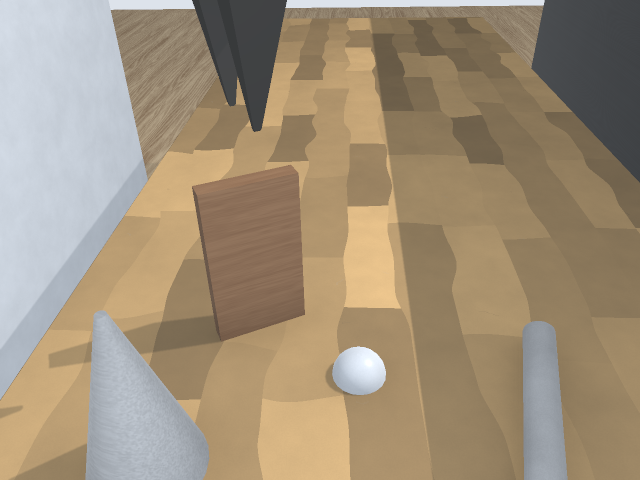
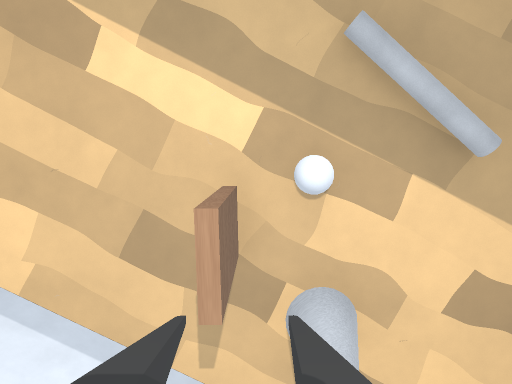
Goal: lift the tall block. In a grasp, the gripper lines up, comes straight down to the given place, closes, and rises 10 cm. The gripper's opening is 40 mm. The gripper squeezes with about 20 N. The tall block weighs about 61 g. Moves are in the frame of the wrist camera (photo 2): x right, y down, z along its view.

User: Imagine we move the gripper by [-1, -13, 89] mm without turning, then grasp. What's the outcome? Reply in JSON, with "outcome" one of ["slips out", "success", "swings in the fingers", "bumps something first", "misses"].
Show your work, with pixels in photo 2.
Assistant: Open fingertips: [213, 246] and [272, 245]
Their height above the table: 76 mm
Way in: a finger hits the tall block at [201, 272].
Answer: {"outcome": "bumps something first"}

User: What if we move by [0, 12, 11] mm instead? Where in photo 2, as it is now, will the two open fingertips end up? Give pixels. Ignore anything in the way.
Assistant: [191, 336] and [285, 336]

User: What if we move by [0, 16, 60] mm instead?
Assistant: [209, 304] and [277, 303]

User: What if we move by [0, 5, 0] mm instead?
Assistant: [185, 332] and [287, 332]

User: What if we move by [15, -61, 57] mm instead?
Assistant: [233, 172] and [303, 171]
